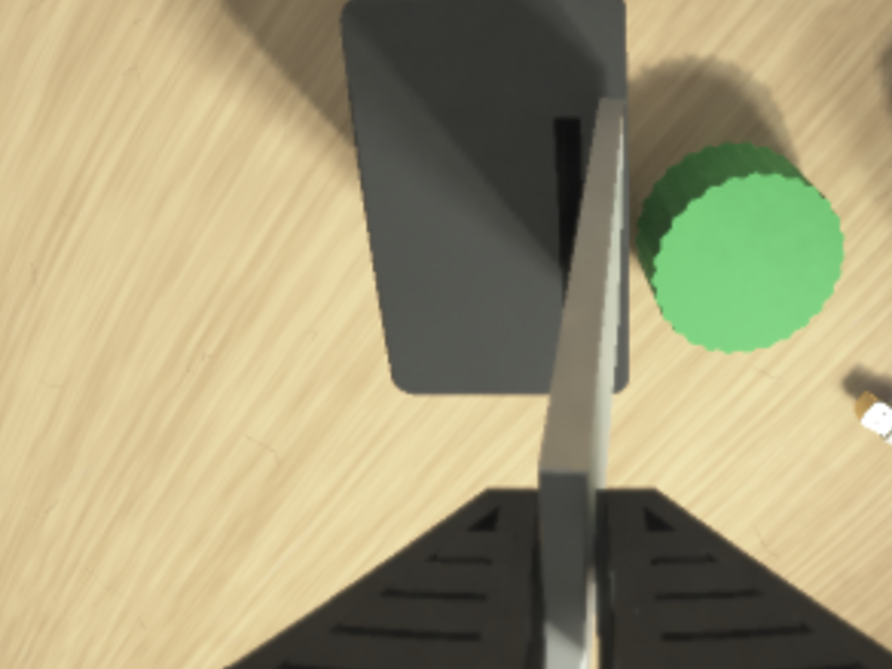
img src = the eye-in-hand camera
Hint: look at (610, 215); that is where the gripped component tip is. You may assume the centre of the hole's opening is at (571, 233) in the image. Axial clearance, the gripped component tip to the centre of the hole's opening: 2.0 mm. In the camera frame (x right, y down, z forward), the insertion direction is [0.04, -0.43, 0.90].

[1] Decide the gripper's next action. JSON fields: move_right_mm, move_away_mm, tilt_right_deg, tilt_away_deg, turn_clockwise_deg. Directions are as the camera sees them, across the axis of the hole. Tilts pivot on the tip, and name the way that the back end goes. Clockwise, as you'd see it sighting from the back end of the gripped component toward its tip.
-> {"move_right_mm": -6.0, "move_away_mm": 4.5, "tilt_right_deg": 3, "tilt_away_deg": -2, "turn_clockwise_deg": -2}
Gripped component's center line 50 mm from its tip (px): (587, 423)
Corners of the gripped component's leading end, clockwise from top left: (600, 97), (624, 98), (618, 318), (597, 317)
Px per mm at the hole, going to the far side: 5.5
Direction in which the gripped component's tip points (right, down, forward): [0.09, -0.46, 0.88]
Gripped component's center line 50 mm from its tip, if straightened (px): (611, 411)
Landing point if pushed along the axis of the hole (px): (609, 209)
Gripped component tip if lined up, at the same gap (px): (571, 239)
